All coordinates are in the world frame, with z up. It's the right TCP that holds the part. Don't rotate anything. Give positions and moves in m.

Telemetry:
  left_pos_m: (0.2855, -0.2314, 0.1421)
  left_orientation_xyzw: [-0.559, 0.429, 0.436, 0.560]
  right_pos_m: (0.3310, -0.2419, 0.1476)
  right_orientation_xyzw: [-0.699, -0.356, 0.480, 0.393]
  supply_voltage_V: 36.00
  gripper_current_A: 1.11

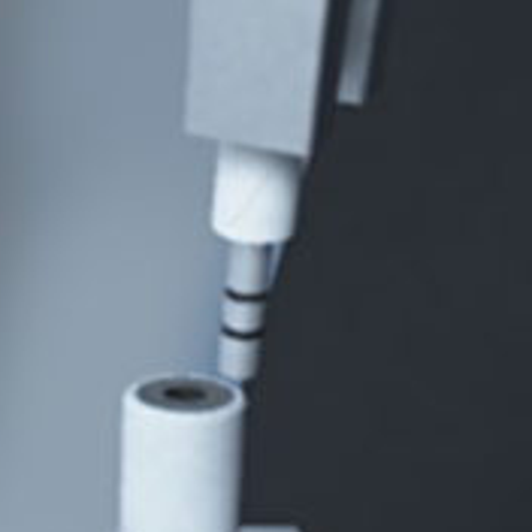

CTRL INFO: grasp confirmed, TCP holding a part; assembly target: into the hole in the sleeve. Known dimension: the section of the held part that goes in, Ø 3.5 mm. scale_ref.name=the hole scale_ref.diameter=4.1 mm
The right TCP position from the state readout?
(0.3310, -0.2419, 0.1476)
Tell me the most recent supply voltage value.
36.00 V
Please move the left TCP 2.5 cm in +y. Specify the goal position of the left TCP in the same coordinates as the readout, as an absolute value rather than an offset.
(0.2855, -0.2064, 0.1421)
